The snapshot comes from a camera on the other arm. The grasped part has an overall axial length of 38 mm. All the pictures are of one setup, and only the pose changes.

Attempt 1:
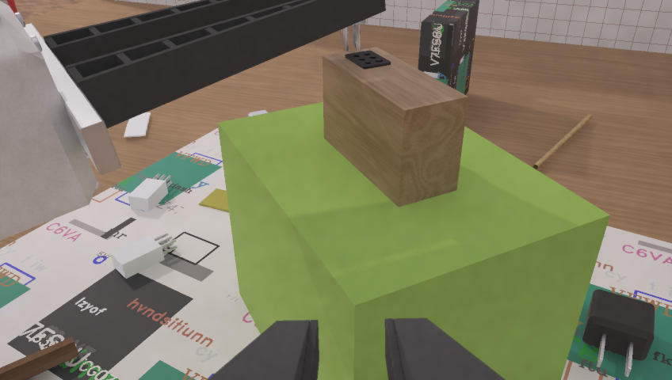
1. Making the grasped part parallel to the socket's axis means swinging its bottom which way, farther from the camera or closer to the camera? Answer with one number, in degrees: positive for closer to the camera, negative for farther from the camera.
-4
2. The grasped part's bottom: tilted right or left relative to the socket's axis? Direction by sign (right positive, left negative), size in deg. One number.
2
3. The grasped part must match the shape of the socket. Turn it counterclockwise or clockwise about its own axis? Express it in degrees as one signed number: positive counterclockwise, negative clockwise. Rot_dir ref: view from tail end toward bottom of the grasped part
19

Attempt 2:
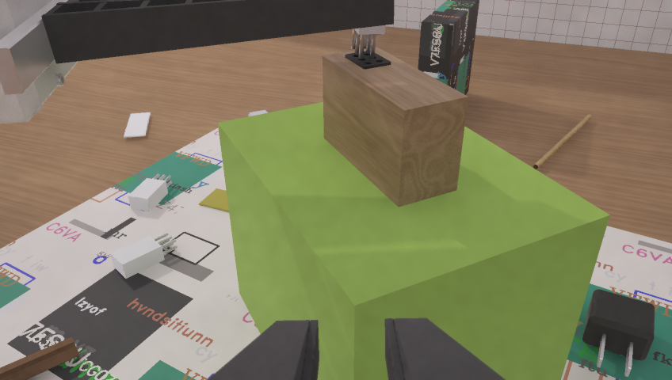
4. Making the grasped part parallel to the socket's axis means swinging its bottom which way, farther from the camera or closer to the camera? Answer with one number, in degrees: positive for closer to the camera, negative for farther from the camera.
5
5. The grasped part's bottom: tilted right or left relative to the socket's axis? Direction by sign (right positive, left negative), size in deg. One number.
-5
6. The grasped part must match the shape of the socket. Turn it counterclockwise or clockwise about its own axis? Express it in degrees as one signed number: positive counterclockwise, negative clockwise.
10

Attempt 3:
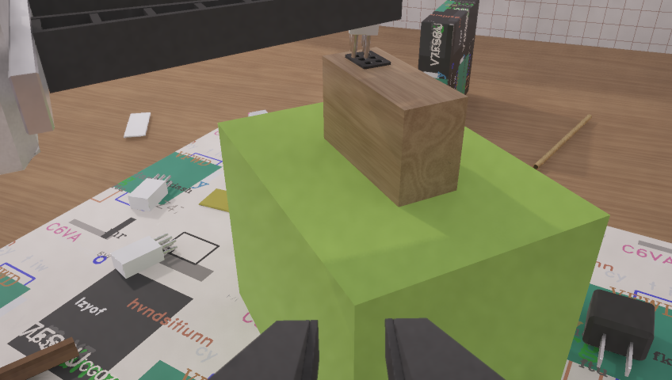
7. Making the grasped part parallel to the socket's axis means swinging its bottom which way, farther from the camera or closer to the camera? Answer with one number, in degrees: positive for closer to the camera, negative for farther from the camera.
10
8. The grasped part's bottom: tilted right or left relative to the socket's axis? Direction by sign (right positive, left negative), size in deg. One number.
-5
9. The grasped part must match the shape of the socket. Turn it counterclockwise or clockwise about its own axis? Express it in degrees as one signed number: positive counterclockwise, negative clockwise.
21
